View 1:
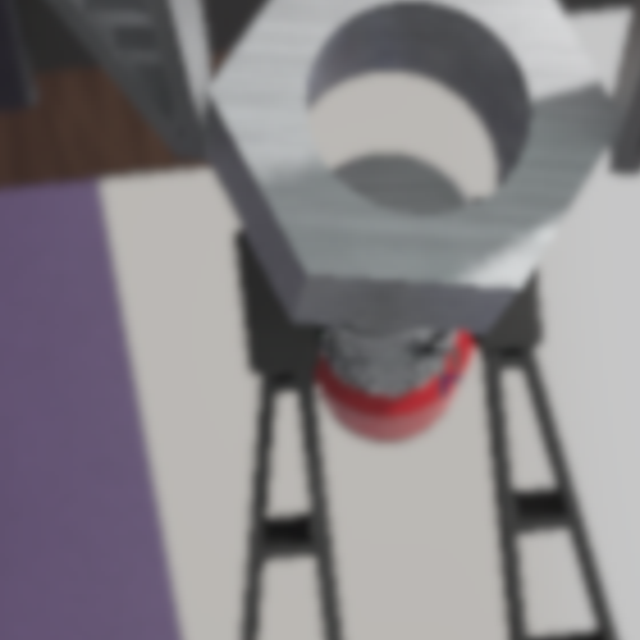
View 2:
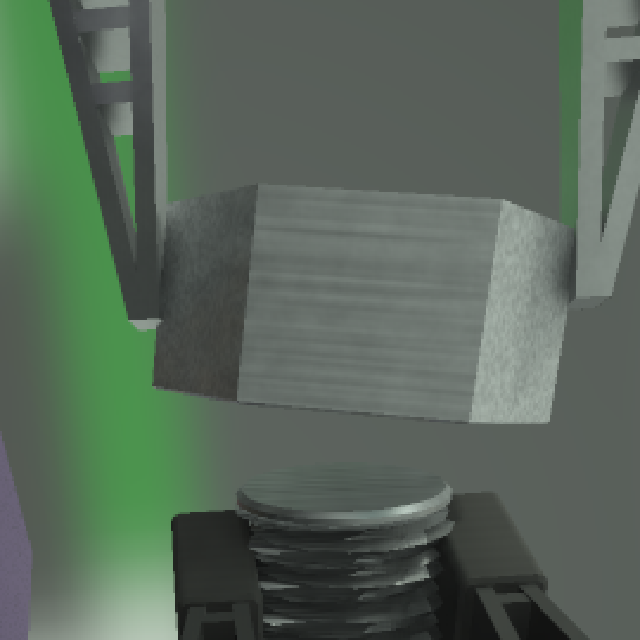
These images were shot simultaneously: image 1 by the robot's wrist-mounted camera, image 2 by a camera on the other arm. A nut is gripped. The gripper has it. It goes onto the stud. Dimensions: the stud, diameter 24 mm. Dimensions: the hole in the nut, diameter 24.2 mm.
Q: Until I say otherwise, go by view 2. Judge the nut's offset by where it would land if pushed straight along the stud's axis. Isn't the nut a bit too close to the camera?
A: No

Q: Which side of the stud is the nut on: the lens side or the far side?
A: the far side

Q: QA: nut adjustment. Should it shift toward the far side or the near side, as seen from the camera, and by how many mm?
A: Near side, 7.8 mm

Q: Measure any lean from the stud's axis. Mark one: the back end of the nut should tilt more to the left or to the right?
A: left

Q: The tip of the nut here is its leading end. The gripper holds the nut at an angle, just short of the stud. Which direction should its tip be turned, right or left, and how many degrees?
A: Right, 7 degrees

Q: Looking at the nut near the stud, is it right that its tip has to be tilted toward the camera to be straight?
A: No

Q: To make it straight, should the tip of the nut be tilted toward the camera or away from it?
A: The tip should be tilted 8° away from the camera.
